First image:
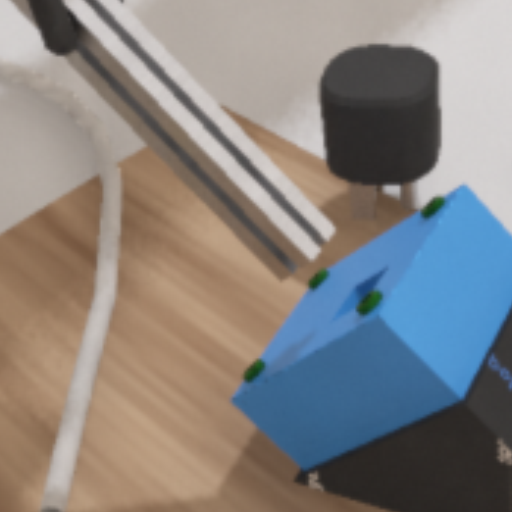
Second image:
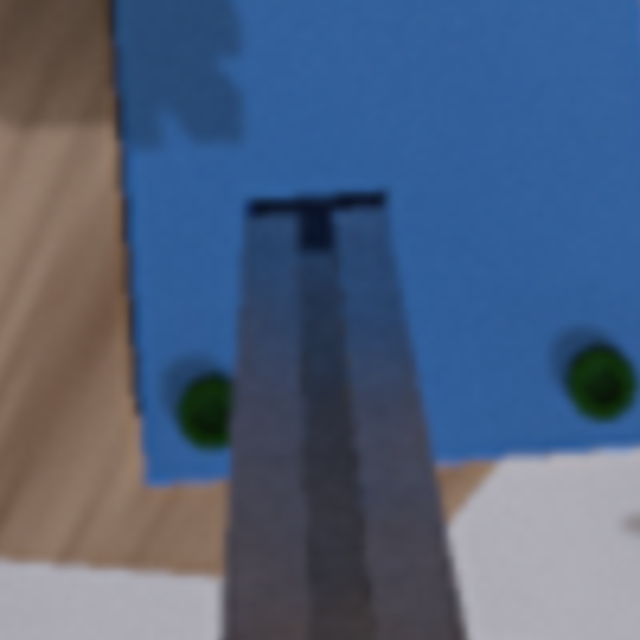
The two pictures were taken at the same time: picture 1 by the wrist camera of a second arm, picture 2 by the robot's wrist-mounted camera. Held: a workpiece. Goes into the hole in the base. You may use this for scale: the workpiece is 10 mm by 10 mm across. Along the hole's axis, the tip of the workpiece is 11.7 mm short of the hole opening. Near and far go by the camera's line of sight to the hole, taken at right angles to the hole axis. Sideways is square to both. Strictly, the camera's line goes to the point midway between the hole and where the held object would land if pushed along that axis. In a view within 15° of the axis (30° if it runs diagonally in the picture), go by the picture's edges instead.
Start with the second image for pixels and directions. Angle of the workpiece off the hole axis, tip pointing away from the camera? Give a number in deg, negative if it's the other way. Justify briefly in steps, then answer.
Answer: Tip at [319, 284]
30 mm back along its center line: [330, 452]
If it were straight, that would be at [330, 452]
The difference has a component of 0.0 px farther from the camera
At about 18.3 px/mm, that's 0.0 / 18.3 = 0.0 mm
Its rear end leans asin(0.0 / 30) = 0° that way
Answer: 0
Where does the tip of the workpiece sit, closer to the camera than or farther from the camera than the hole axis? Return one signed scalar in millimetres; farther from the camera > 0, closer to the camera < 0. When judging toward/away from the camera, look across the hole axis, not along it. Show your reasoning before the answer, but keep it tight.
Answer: The second image: tip at [319, 284], hole at [320, 267]
The first image: tip at [308, 255], hole at [359, 294]
Let g be the gap along the axis, d the offset away from the second image's camera, and s the offset to the right in the second image
s ≈ -0.1 mm
In the second image it looks 1.1 mm out along the axis: 0.29 g + 0.96 d = 1.1
In the first image it looks 11.8 mm out along the axis: 0.97 g - 0.17 d + 0.15 s = 11.8
Solving: g = 11.8 mm, d = -2.4 mm
Answer: -2.4
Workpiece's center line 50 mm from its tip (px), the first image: [121, 61]
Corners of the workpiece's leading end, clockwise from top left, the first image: [305, 249], [336, 229], [312, 261], [281, 282]
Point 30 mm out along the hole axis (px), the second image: [330, 416]
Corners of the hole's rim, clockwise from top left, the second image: [243, 200], [387, 189], [396, 335], [252, 346]
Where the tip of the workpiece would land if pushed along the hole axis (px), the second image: [316, 236]
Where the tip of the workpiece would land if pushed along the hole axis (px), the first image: [351, 299]
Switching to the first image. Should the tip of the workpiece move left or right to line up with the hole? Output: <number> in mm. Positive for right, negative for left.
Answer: 1.7
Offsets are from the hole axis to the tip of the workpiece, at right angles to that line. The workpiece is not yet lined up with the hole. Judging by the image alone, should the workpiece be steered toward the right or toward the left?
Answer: Toward the right
